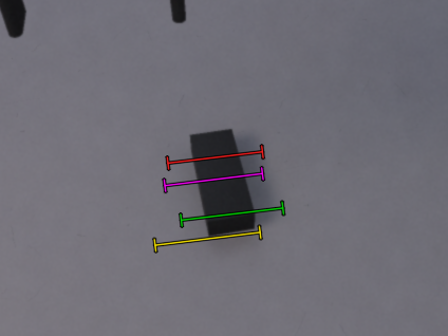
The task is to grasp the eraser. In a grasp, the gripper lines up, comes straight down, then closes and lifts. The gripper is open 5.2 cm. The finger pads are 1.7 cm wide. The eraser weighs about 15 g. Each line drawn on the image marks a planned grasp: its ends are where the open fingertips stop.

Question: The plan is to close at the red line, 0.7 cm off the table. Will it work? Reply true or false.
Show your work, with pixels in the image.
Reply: Open fingertips: [167, 163] and [262, 151]
Way in: clear.
The fingers overlap it by 0.6 cm from their tips.
Width at the pads: 2.3 cm
Once gripped, the pads press on it head-on.
Weight: about 15 g
Center of mass: [220, 179], 1.5 cm horizontally from the middle of where it's gripped
The pads can hold that.
Answer: true
